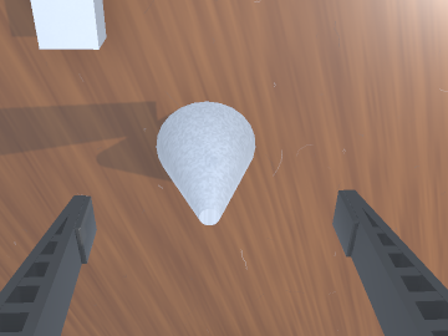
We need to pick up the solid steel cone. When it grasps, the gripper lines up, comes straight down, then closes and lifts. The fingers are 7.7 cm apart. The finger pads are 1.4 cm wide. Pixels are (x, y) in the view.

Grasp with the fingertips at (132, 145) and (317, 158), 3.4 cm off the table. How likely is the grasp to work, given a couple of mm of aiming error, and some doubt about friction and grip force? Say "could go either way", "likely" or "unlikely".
unlikely
